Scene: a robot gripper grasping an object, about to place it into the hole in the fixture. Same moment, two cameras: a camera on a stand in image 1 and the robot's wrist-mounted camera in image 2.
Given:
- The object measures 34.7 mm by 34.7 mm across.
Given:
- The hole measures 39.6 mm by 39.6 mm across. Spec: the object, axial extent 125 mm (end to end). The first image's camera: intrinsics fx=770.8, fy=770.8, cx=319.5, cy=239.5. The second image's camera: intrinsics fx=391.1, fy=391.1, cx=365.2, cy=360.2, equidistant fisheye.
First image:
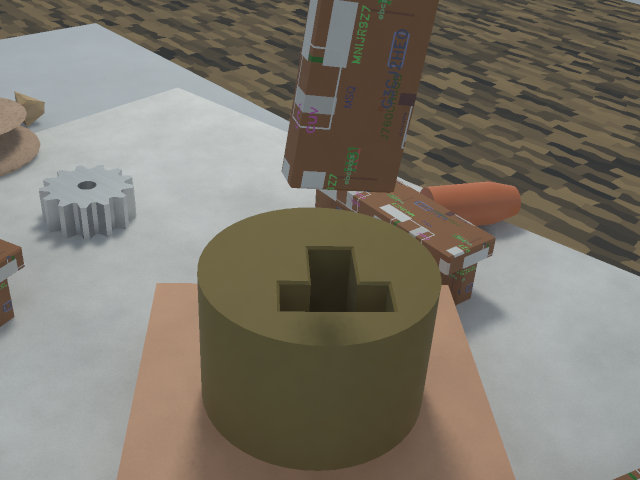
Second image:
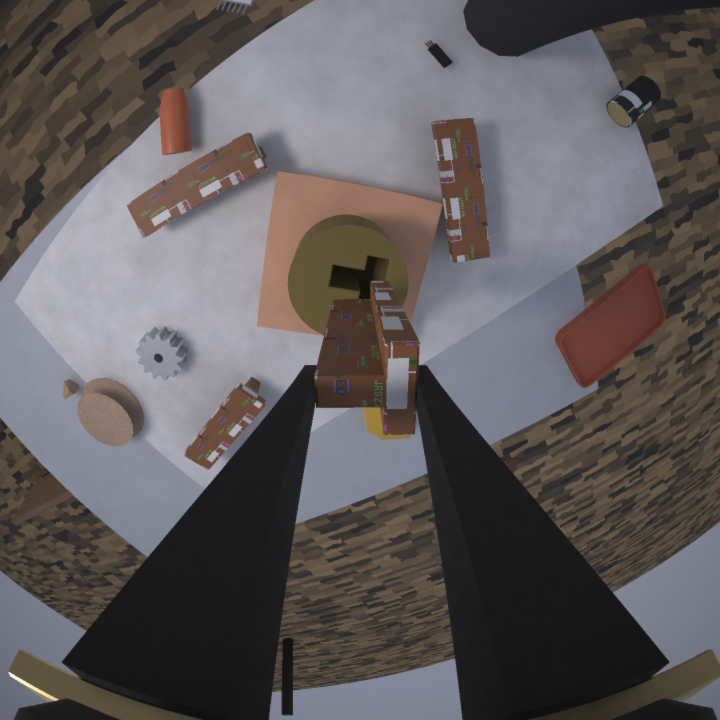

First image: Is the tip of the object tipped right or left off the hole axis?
Left
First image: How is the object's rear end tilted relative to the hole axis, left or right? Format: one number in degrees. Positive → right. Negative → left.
7
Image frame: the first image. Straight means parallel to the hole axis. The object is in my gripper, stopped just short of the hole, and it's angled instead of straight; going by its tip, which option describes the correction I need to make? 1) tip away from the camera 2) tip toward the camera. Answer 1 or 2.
1
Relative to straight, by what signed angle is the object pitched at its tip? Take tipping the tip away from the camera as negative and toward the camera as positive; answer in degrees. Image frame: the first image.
+6°
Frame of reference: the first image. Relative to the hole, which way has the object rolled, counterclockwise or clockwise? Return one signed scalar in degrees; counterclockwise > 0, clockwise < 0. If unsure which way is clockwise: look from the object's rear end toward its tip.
12
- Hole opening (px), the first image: (333, 276)
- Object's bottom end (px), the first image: (327, 169)
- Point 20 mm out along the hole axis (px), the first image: (337, 230)
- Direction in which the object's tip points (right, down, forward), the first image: [-0.17, 0.88, 0.44]
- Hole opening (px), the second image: (357, 280)
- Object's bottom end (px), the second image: (361, 307)
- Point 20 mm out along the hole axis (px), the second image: (359, 289)
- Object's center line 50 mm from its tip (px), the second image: (362, 329)
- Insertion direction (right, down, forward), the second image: [-0.09, -0.48, 0.87]
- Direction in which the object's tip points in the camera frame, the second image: [-0.03, -0.36, 0.93]
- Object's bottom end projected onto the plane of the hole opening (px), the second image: (356, 286)
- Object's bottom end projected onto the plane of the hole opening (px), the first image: (320, 276)
